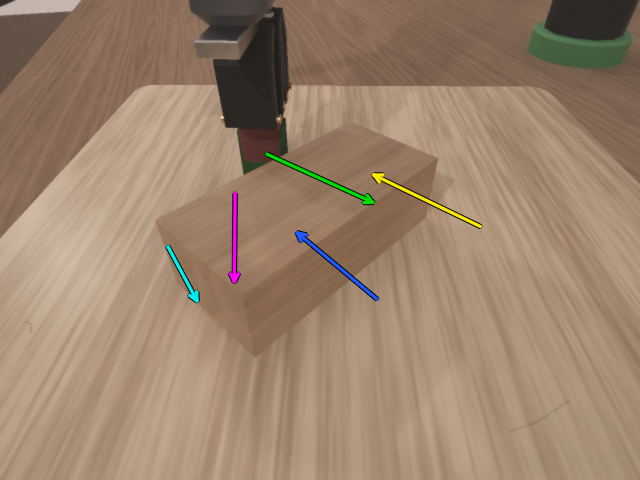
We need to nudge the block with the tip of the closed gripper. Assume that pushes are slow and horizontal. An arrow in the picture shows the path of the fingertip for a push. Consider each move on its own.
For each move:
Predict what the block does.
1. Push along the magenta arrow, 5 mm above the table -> It slides, and turns counterclockwise by about 30° (seen from above).
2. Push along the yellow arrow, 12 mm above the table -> It slides, and turns counterclockwise by about 30° (seen from above).
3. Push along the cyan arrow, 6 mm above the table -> It slides, and turns counterclockwise by about 25° (seen from above).
